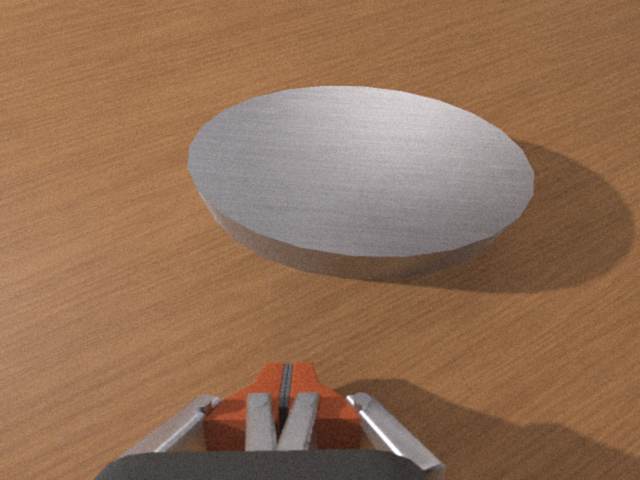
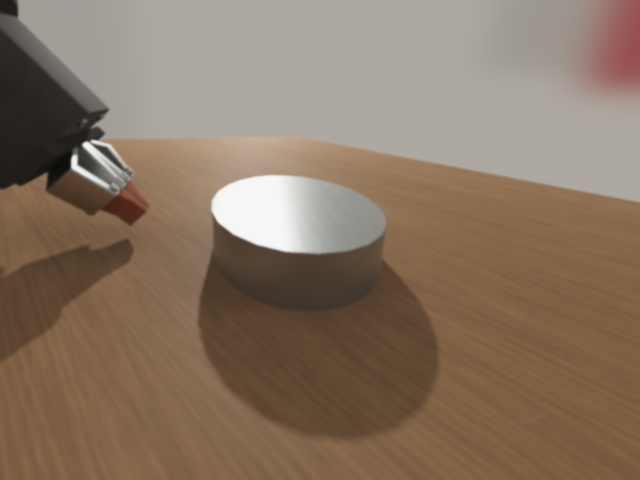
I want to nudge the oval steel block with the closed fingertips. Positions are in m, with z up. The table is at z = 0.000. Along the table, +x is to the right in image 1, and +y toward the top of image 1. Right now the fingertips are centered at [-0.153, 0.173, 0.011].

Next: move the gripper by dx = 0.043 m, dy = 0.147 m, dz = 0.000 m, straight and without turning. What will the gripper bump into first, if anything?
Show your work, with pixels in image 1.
Path of the gripper's tip: [289, 377] to [379, 82]
Height above the table: 0.011 m to 0.011 m
After 0.037 m, a finger hits the oval steel block at [340, 263].
Answer: The oval steel block

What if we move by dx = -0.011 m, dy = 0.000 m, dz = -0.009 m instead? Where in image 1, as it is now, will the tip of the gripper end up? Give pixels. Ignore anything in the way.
[262, 378]

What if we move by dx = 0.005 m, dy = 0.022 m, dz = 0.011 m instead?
[305, 304]
